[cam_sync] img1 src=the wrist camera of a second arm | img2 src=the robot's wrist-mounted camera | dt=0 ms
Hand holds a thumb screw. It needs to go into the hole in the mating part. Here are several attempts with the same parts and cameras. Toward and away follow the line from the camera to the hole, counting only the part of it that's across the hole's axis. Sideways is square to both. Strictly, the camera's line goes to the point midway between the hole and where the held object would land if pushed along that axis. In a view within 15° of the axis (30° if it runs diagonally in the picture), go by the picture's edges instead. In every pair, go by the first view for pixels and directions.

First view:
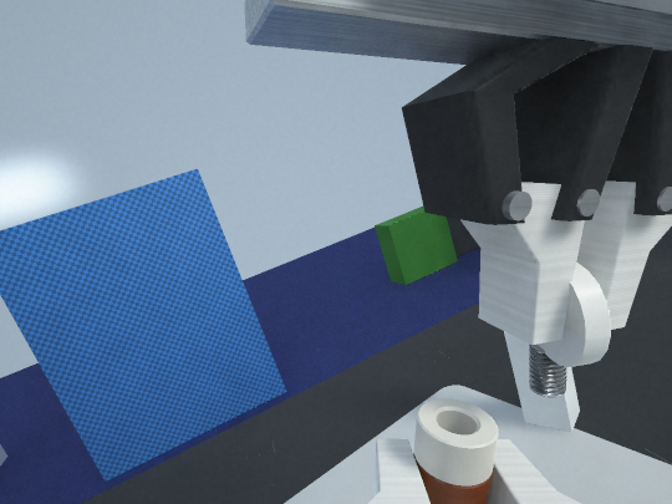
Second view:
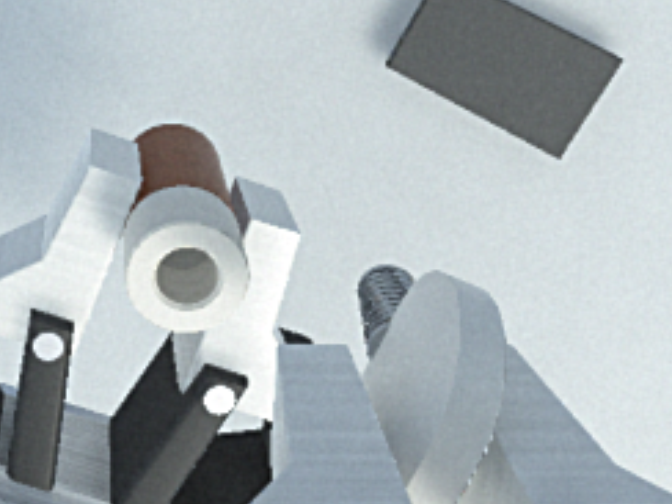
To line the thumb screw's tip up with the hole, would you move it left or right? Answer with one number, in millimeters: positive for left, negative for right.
17.5
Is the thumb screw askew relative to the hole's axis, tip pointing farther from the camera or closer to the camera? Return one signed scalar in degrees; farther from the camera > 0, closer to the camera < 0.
8.6
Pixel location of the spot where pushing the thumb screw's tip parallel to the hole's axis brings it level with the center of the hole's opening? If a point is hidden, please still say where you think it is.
(545, 396)

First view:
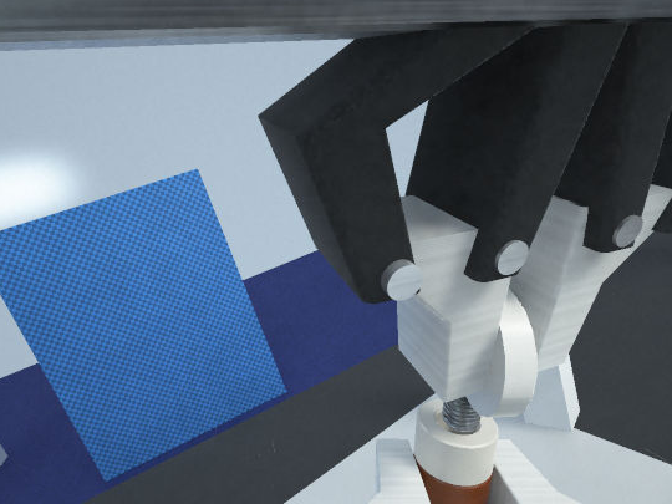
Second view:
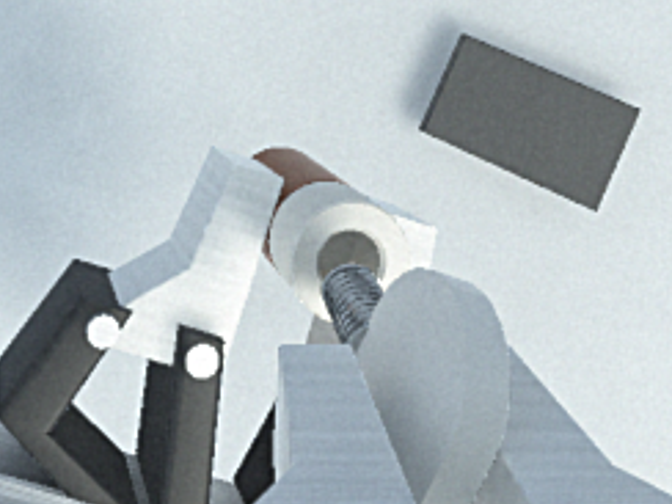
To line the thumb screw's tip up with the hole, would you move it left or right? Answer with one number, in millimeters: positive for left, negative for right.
0.6
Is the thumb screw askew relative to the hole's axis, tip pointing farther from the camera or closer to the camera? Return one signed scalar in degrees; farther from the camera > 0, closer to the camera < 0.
13.2
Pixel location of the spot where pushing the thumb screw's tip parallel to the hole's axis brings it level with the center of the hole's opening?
(458, 427)

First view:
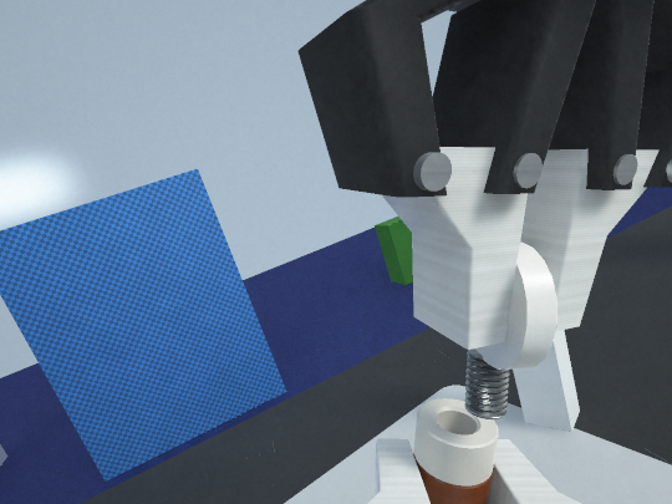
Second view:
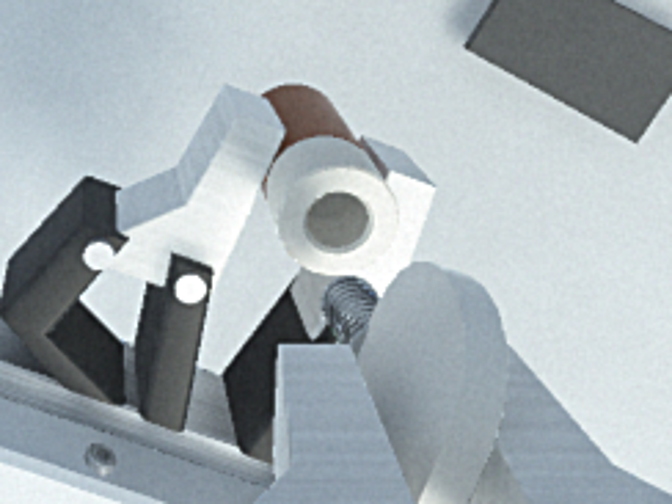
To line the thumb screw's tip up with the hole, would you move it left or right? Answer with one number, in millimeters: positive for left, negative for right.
5.2
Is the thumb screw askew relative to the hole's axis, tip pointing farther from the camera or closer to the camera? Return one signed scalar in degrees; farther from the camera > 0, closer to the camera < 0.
-4.1
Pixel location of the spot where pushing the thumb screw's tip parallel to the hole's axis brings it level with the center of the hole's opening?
(480, 441)

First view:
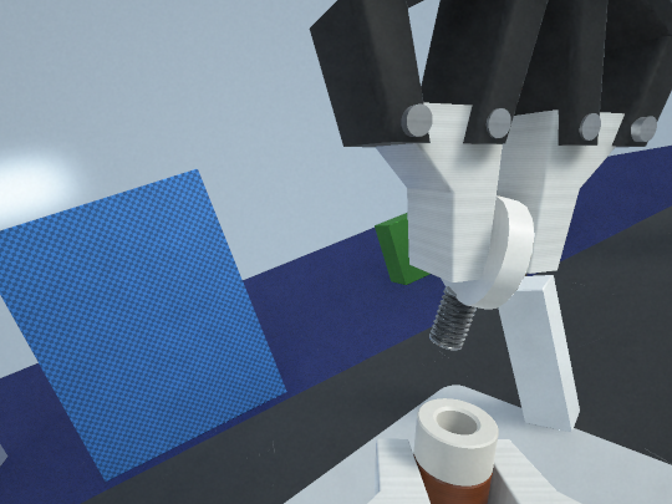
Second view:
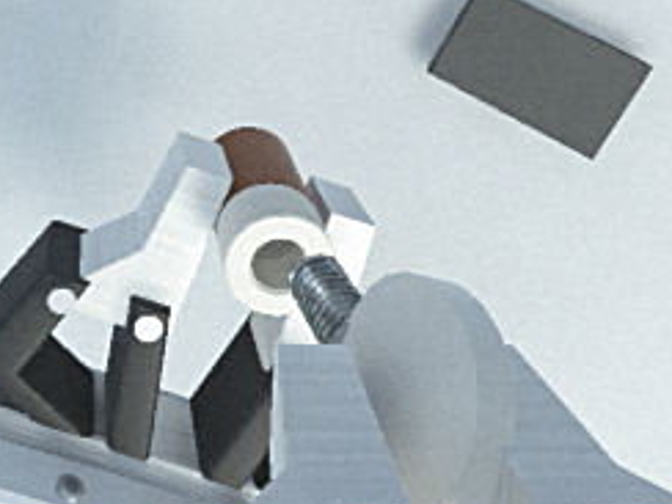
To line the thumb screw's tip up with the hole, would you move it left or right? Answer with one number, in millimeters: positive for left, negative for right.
-4.4
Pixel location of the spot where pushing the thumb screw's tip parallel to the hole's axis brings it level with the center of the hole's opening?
(439, 398)
